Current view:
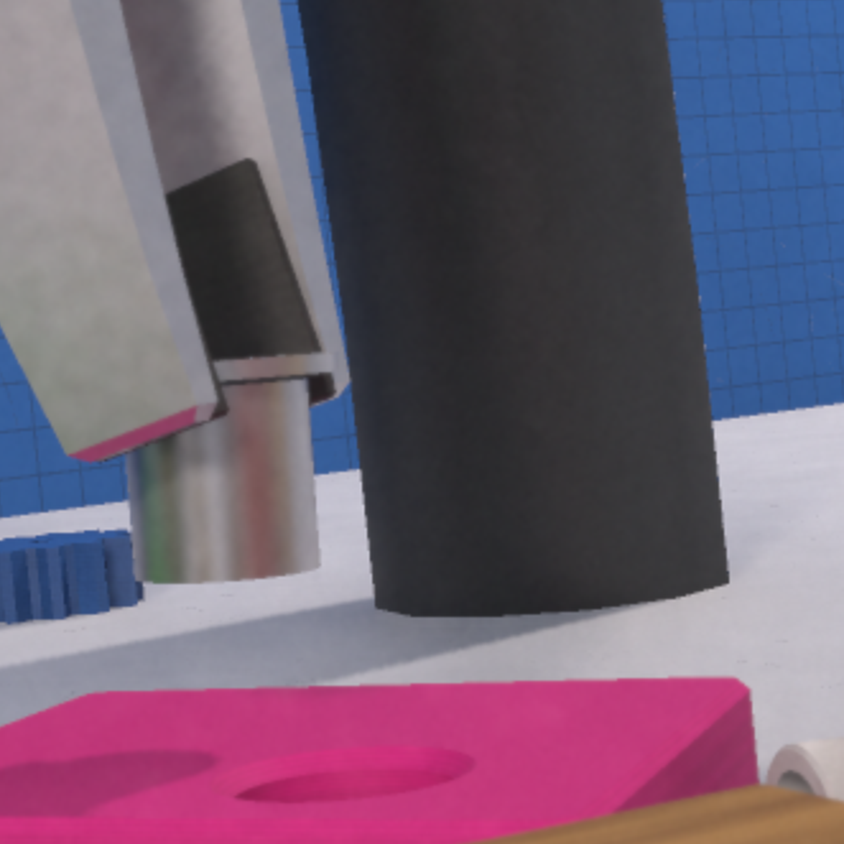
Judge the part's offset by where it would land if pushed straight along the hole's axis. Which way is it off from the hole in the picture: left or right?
Left
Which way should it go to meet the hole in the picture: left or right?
Right
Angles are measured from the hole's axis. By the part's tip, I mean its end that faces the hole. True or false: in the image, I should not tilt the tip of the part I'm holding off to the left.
True
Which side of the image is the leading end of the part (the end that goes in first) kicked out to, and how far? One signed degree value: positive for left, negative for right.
2°
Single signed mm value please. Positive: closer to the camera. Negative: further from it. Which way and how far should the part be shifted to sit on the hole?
26.3
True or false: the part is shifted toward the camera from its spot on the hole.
False
